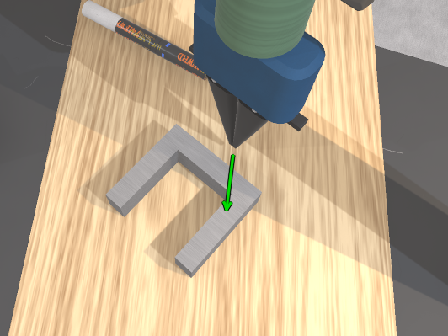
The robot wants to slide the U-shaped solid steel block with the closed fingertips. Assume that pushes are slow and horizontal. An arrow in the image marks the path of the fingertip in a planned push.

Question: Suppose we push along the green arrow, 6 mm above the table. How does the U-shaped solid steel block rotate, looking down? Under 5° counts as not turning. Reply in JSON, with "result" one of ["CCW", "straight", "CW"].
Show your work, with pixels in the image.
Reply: The push goes from [233, 155] to [226, 209].
In the image, it goes mostly down.
The center of mass is at [190, 190].
The push's line passes right of the center of mass.
Pushing down, right of the center of mass, turns it clockwise.
Answer: {"result": "CW"}
